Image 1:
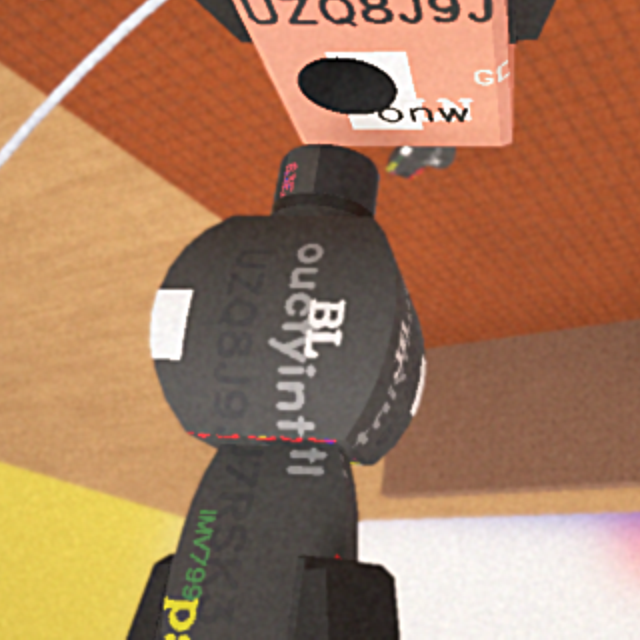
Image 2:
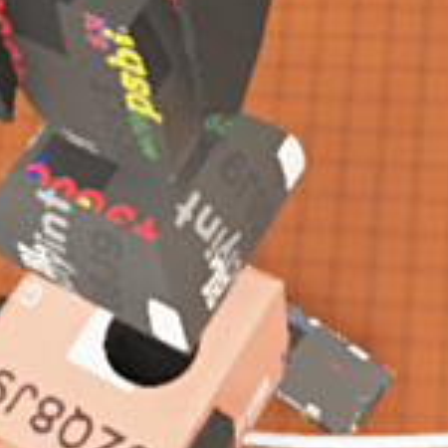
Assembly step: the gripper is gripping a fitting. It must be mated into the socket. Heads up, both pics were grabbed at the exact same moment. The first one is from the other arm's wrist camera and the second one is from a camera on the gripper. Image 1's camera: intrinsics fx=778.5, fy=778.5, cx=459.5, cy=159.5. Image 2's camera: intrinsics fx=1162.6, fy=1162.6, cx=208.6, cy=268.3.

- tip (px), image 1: [331, 168]
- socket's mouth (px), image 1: [347, 87]
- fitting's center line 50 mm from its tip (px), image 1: [280, 484]
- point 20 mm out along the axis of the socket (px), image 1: [331, 191]
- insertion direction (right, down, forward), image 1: [0.05, -0.86, 0.50]
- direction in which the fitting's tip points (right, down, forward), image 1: [0.05, -0.86, 0.50]
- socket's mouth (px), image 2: [151, 340]
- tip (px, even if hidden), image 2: [171, 289]
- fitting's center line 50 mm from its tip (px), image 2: [120, 122]
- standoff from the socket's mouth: 13 mm
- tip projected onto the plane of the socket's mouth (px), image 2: [180, 320]
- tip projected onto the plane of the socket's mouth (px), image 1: [340, 106]
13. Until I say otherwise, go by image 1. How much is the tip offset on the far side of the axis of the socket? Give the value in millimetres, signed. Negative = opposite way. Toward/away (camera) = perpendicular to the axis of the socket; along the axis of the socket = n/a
6
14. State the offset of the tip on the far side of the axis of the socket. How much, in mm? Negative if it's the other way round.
6
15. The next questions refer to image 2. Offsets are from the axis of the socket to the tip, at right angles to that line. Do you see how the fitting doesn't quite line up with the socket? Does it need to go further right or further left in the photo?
It needs to go further left.
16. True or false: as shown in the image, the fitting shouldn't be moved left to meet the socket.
False
